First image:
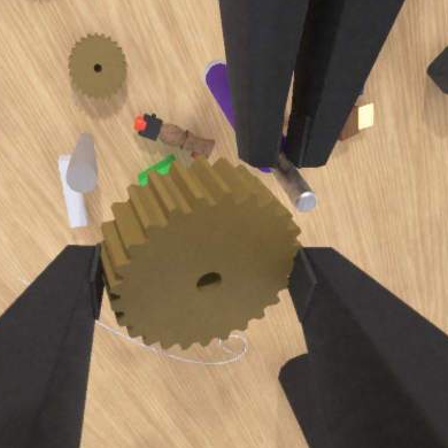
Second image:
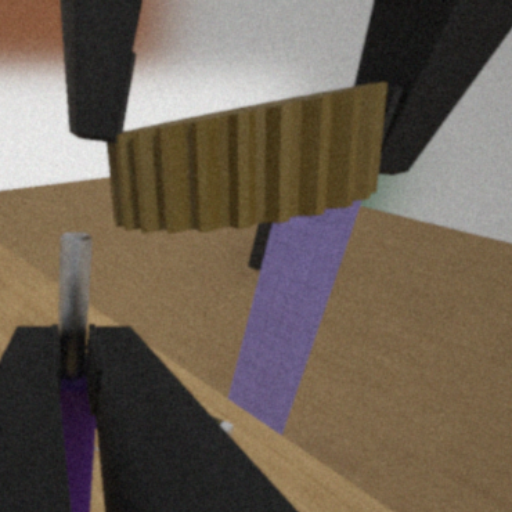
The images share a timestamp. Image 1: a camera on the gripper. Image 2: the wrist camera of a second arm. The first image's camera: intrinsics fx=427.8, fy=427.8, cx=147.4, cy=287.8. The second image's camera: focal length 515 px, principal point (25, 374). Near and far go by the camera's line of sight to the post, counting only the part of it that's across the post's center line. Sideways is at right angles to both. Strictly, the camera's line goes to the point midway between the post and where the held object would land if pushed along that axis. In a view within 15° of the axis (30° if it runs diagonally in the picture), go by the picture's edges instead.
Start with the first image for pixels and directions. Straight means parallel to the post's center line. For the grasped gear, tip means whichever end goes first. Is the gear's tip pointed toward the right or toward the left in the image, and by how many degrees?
Toward the left, 8°

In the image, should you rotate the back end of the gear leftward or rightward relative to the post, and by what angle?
Leftward, 8°

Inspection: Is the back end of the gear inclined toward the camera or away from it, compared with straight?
The back end is inclined 6° away from the camera.

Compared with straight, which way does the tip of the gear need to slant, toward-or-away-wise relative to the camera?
Away from the camera

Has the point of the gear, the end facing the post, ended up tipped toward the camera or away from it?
Toward the camera

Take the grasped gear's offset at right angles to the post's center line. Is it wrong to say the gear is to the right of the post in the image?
Yes

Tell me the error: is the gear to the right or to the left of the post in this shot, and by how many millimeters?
To the left, 32.8 millimeters

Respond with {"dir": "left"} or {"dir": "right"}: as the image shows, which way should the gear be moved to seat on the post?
{"dir": "right"}
